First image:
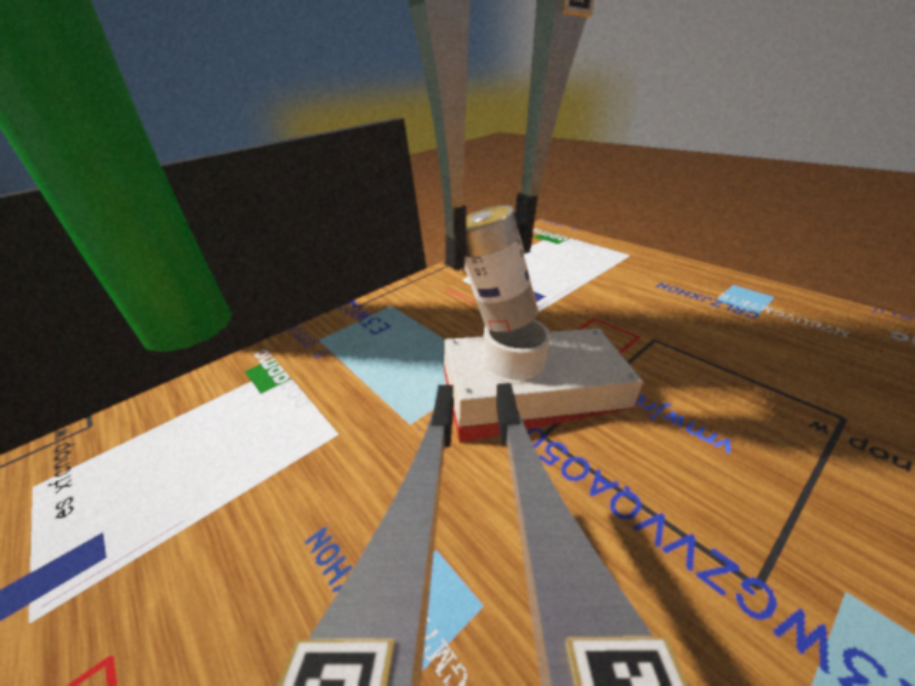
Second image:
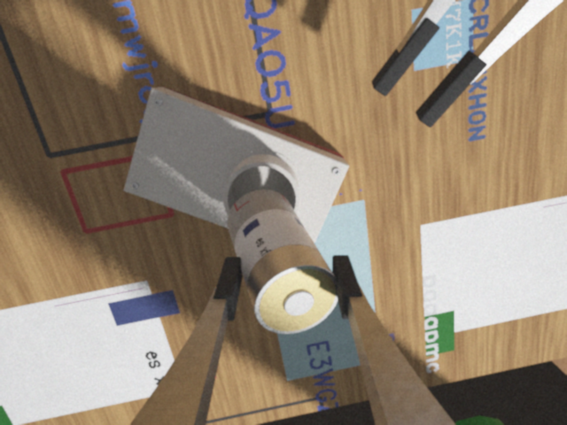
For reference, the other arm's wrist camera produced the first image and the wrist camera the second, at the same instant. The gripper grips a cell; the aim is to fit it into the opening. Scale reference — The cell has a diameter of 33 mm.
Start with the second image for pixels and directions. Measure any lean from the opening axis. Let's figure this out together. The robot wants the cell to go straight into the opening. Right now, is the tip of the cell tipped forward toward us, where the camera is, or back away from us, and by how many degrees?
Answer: Forward toward us, 10 degrees.
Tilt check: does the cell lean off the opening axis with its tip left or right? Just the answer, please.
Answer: left
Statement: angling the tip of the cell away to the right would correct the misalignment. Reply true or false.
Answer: true
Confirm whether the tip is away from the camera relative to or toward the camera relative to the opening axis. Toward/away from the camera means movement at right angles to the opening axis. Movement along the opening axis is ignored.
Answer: away
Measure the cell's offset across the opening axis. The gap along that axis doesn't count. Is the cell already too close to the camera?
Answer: No
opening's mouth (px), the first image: (517, 332)
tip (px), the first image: (511, 316)
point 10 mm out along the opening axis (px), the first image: (519, 317)
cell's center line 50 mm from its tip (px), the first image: (487, 238)
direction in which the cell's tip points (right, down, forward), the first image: [0.31, 0.79, 0.53]
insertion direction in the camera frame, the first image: [-0.04, 0.81, 0.58]
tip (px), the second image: (260, 219)
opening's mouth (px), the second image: (261, 200)
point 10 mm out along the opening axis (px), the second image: (260, 205)
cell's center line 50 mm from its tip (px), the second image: (289, 283)
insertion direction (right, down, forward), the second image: [0.01, -0.32, 0.95]
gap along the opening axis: 6.6 mm
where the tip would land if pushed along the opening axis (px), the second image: (261, 214)
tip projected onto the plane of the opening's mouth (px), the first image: (510, 325)
